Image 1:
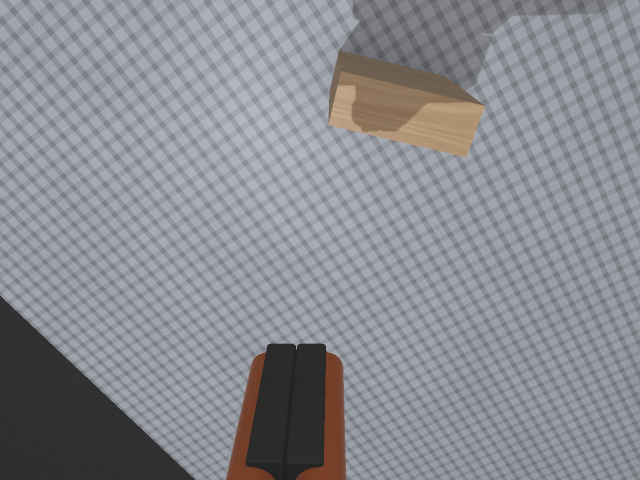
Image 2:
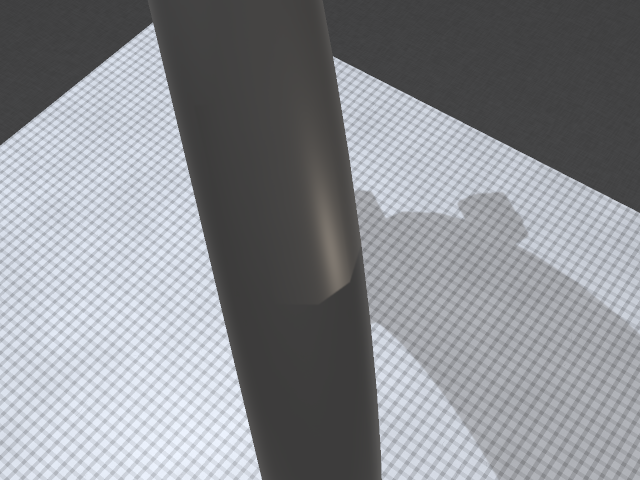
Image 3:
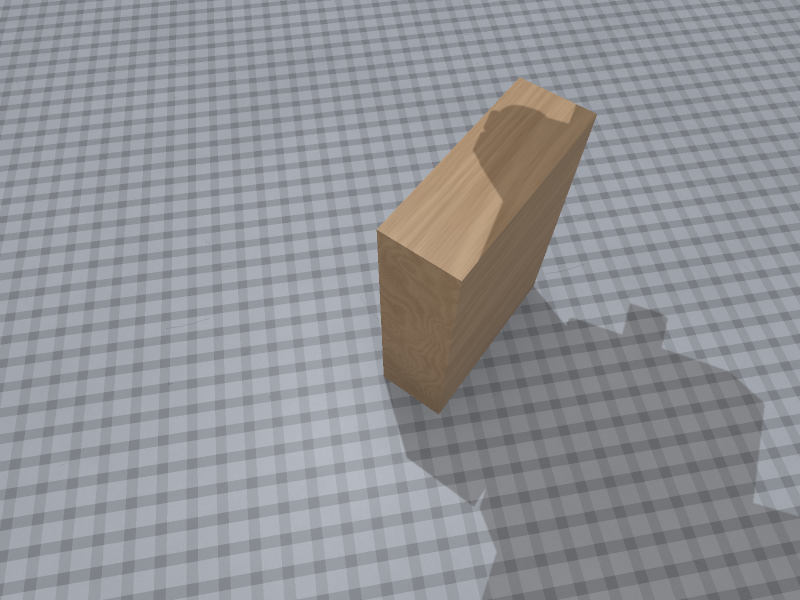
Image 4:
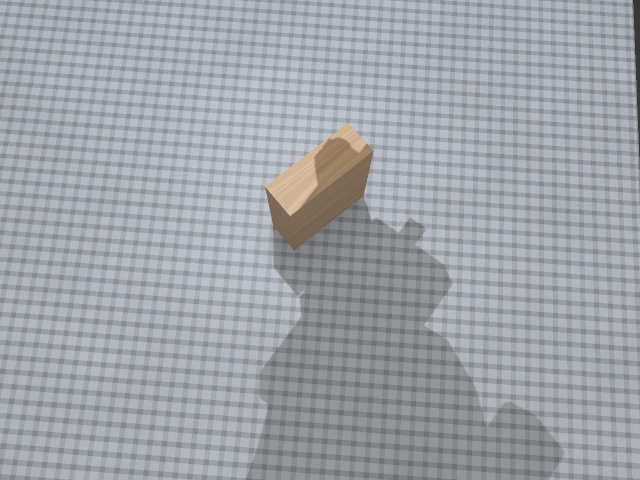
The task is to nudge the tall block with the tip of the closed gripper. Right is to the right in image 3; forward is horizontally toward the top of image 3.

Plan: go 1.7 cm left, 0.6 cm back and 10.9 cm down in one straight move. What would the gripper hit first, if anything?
Nothing
